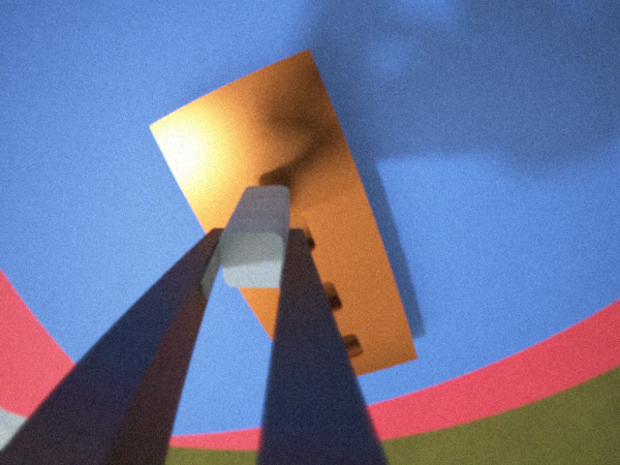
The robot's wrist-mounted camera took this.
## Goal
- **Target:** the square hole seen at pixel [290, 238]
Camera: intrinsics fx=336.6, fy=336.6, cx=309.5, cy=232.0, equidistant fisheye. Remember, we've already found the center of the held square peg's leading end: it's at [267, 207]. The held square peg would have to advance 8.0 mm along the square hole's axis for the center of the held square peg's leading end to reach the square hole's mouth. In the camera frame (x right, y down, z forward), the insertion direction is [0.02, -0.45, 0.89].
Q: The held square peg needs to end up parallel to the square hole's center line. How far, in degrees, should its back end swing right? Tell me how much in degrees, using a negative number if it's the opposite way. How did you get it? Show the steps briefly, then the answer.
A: Tip at [267, 207]
30 mm back along its center line: [255, 249]
If it were straight, that would be at [251, 251]
The difference has a component of 3.6 px right
At about 3.82 px/mm, that's 3.6 / 3.82 = 0.9 mm
Its back end leans asin(0.9 / 30) = 2° that way, so its tip points left
=> -2
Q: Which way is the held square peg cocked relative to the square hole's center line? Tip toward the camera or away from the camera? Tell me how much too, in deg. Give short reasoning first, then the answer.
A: If it were straight, the held square peg would be seen about 24° from end-on
It's seen about 22° from end-on
Its back end leans 24 - 22 = 2° toward the camera, so its tip points away from the camera
=> Away, 2 degrees
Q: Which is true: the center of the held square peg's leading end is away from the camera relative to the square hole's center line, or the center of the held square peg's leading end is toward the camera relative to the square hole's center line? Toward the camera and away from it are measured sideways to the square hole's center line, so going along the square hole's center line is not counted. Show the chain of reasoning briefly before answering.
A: Tip at [267, 207], square hole at [290, 238]
Gap along the axis ≈ 8.0 mm
Pushed straight in, it lands at [270, 199]
Its miss has a component of 33.9 px toward the camera
Scale that way ≈ 2.44 px/mm
Offset = 33.9 / 2.44 = 13.9 mm
=> Toward
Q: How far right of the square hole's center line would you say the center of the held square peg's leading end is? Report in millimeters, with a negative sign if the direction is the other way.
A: -10.8
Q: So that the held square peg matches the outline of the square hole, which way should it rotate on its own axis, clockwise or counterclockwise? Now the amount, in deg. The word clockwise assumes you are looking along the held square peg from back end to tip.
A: Counterclockwise, 22 degrees
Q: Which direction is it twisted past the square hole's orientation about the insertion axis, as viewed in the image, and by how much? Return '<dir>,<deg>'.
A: clockwise,22
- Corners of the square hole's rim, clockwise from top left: [262, 228], [301, 213], [317, 249], [279, 262]
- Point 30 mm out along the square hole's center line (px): [282, 284]
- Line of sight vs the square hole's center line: 28 degrees
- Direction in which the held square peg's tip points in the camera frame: [-0.01, -0.43, 0.90]
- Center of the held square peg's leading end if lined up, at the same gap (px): [288, 249]
